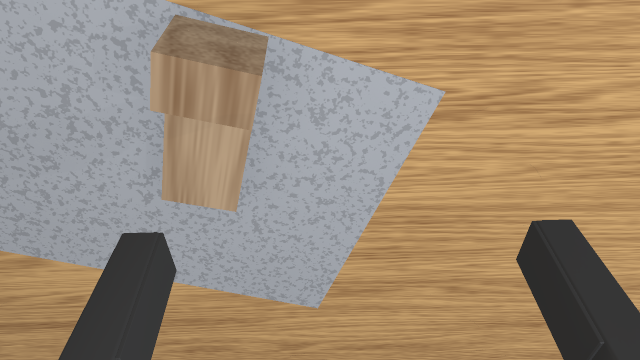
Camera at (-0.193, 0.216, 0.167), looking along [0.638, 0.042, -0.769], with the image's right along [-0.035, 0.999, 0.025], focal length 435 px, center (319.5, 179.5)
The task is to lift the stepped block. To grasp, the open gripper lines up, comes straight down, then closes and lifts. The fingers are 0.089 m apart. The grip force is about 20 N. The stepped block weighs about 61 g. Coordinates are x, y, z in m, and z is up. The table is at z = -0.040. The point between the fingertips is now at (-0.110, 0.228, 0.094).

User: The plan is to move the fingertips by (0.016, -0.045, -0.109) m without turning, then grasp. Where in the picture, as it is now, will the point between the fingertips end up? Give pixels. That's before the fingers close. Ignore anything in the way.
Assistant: (230, 90)

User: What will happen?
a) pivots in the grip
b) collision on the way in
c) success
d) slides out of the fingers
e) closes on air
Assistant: c

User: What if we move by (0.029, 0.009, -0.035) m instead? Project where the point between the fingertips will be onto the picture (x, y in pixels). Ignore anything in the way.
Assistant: (358, 225)

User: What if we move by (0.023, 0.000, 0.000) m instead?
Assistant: (341, 299)

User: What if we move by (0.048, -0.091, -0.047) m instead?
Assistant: (100, 236)
